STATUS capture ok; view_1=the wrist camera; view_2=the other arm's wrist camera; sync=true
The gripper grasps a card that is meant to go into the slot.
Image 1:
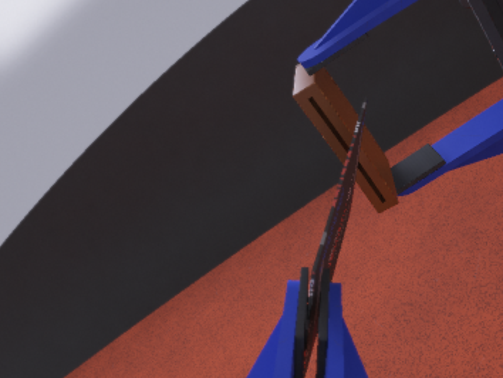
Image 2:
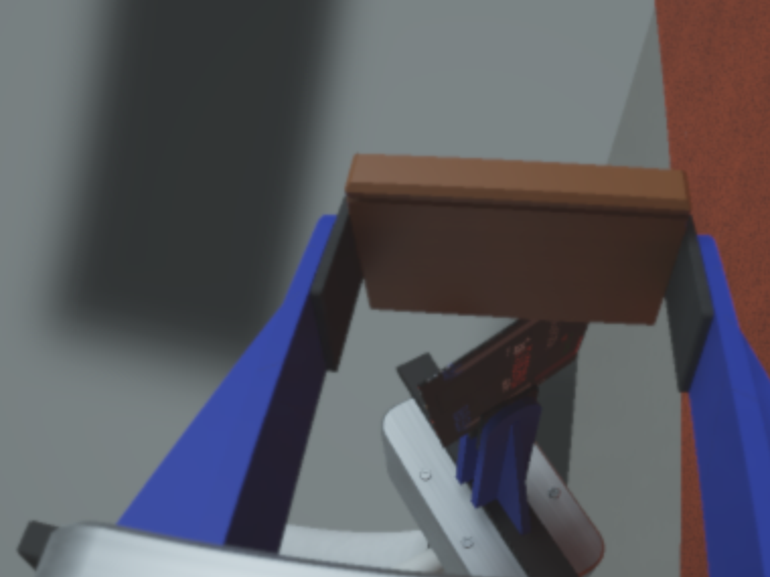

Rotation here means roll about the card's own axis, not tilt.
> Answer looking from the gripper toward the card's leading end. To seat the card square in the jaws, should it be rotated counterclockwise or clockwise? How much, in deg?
Counterclockwise, 2°
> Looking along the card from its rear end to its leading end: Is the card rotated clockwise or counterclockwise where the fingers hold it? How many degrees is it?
Clockwise, 2°
